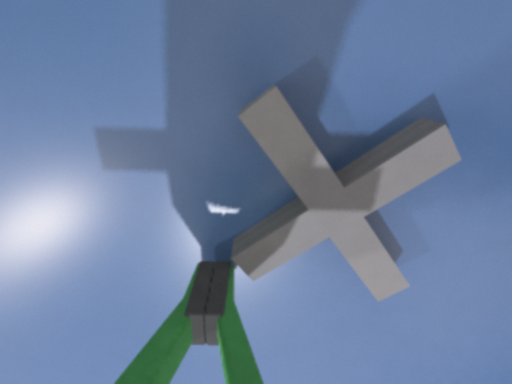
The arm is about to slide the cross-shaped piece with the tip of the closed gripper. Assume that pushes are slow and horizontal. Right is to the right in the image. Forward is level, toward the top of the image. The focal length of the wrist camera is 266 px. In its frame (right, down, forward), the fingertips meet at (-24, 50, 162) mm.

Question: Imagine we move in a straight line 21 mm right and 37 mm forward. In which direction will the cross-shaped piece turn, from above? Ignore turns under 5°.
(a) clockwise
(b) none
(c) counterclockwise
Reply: a
